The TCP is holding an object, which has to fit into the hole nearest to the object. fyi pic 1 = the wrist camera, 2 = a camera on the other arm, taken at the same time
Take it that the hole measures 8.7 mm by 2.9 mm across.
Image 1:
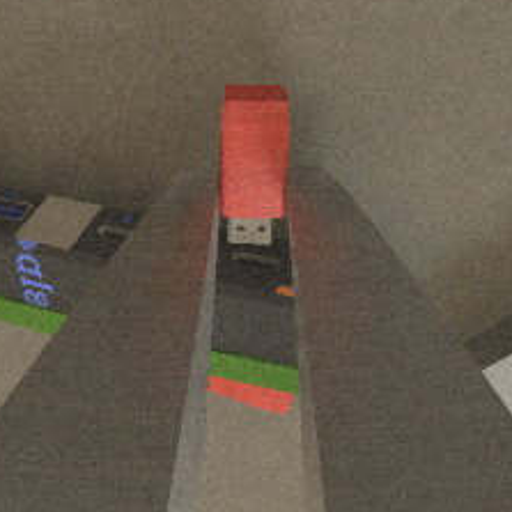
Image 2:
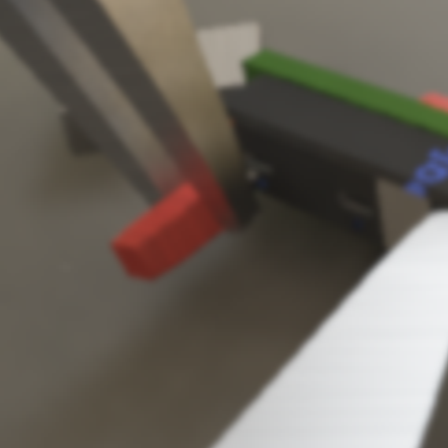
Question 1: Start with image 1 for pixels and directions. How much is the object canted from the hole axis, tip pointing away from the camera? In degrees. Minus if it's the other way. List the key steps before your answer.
If it were straight, the object would be seen about 52° from end-on
It's seen about 59° from end-on
Its rear end leans 59 - 52 = 7° further from the camera, so its tip points nearer to the camera
=> -7
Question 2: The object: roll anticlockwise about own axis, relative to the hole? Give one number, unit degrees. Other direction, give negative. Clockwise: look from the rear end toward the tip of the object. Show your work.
Across its tip, its midline runs from [227, 240] to [273, 241]
Matched to the hole, that would run from [228, 237] to [272, 245]
So it's rolled about 17° anticlockwise
=> 17
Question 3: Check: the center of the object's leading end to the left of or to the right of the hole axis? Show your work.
Tip at [250, 241], hole at [254, 259]
Gap along the axis ≈ 3.6 mm
Pushed straight in, it lands at [250, 256]
Its miss has a component of 4.5 px to the left
Scale that way ≈ 5.55 px/mm
Offset = 4.5 / 5.55 = 0.8 mm
=> Left
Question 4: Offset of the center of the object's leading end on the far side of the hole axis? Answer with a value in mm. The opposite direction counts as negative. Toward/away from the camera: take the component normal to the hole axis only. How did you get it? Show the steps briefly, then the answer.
Image 1: tip at [250, 241], hole at [254, 259]
Image 2: tip at [247, 174], hole at [257, 163]
Let g be the gap along the axis, d the offset away from image 1's camera, and s the offset to the right in image 1
s ≈ -0.8 mm
In image 1 it looks 3.2 mm out along the axis: 0.77 g + 0.64 d = 3.2
In image 2 it looks 0.9 mm across the axis (down is positive): 0.95 d - 0.31 s = 0.9
Solving: g = 3.6 mm, d = 0.7 mm
=> 0.7
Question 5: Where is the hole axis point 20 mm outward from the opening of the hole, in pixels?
[255, 166]
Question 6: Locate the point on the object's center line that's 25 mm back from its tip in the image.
[255, 111]
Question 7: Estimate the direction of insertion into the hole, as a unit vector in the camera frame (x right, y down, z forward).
[0.06, 0.87, 0.49]
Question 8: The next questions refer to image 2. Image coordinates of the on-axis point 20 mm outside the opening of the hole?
[175, 211]
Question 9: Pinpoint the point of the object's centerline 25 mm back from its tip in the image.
[145, 251]
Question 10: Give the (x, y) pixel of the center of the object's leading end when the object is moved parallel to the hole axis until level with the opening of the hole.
[261, 166]
